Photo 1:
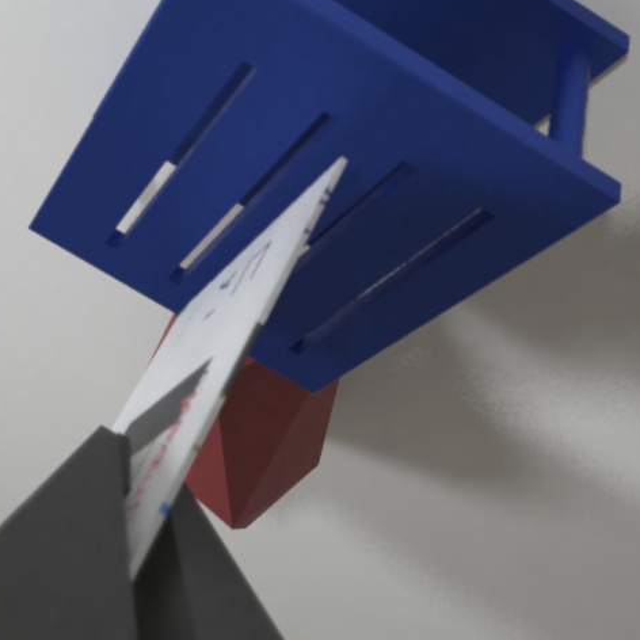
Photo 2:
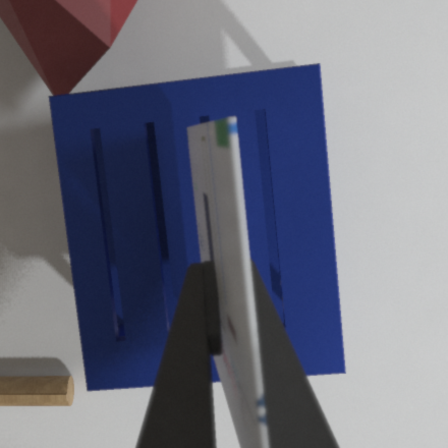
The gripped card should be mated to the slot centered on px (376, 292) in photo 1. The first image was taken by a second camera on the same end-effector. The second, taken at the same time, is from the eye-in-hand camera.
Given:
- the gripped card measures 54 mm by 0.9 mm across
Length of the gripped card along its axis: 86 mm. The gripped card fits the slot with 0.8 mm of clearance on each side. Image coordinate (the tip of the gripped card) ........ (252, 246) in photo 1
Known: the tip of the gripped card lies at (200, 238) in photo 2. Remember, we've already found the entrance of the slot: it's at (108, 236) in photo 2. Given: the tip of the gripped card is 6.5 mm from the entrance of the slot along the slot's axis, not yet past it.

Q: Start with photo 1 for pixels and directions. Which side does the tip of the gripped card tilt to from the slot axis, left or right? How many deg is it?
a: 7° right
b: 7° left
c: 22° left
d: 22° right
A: a
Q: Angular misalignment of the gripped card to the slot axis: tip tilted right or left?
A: right
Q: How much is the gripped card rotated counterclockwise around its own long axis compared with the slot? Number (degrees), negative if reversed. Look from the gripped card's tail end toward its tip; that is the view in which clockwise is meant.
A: 0
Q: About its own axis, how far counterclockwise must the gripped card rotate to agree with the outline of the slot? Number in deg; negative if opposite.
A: 0
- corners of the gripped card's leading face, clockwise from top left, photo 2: (187, 133), (191, 133), (213, 339), (209, 339)
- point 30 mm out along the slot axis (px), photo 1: (338, 441)
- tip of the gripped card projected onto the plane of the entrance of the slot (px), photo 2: (201, 233)
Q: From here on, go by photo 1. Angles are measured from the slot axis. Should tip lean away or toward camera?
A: toward
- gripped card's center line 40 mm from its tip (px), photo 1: (143, 441)
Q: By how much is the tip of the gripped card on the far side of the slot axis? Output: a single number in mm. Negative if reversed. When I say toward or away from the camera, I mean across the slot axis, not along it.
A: -10
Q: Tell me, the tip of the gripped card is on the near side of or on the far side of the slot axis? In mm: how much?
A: near side, 10 mm
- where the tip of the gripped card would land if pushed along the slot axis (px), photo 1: (263, 217)
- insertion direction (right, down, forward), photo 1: [0.36, -0.73, 0.58]
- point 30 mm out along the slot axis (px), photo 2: (83, 260)
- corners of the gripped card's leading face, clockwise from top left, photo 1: (184, 307), (337, 161), (342, 165), (188, 310)
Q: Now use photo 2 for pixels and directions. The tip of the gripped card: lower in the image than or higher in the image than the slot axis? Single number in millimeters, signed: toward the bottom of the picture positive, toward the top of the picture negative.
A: -1
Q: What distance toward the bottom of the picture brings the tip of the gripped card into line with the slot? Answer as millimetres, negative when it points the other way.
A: +1
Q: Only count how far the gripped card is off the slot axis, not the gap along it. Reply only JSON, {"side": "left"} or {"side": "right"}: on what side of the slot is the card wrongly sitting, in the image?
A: {"side": "right"}
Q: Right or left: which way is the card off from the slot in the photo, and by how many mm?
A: Right, 24 mm
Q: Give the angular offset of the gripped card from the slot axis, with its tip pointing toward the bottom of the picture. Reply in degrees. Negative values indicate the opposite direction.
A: +1
